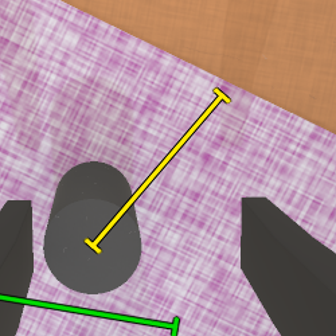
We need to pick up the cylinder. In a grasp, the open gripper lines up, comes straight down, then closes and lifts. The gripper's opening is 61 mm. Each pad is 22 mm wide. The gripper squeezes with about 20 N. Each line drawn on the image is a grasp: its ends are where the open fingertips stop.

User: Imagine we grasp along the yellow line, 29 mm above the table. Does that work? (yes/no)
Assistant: no
